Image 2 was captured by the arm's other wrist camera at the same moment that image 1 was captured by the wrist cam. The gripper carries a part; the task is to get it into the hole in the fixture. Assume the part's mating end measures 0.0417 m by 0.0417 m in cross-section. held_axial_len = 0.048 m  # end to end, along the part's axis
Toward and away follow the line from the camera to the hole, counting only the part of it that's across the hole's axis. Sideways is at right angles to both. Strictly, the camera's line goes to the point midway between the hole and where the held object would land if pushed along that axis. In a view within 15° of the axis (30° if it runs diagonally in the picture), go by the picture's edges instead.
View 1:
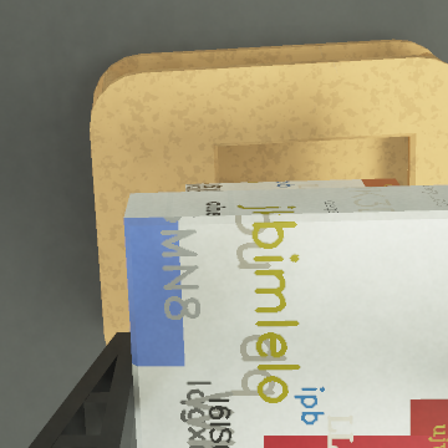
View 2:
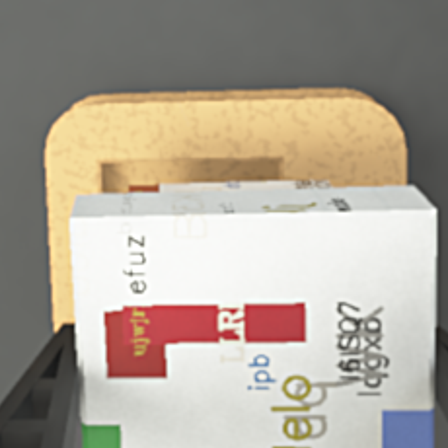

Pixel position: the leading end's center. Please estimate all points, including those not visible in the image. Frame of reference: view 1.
(291, 276)
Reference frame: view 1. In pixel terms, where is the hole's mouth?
(315, 232)
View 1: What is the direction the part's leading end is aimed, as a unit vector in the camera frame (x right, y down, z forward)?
[0.10, -0.18, 0.98]
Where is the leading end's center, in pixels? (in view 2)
(228, 273)
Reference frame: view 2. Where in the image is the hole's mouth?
(191, 249)
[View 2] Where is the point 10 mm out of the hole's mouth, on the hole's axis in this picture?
(189, 261)
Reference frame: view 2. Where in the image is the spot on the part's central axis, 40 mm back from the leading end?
(248, 361)
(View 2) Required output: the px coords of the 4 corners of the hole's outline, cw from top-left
(99, 163), (279, 161), (284, 336), (107, 332)
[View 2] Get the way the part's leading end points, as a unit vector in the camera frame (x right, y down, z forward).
[0.10, -0.18, 0.98]
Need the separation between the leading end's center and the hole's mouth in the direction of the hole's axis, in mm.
20.3 mm
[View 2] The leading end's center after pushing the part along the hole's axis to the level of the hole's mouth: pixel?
(228, 246)
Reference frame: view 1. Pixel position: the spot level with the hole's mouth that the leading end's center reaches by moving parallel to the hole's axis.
(276, 237)
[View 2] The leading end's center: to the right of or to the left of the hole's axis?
Right
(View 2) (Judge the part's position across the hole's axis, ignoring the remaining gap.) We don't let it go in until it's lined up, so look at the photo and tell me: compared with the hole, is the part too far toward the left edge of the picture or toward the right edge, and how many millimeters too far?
Toward the right edge, 8.7 mm
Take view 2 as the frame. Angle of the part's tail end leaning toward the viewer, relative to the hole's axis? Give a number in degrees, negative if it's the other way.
-3.8
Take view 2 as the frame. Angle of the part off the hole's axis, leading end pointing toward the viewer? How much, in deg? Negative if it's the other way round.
3.8
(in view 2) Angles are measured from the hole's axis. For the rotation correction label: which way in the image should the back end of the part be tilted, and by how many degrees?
Left, 4.7°
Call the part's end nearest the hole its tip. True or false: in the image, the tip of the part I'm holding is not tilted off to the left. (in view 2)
False
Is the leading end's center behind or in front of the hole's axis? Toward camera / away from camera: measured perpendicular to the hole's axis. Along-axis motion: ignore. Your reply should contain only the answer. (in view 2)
In front
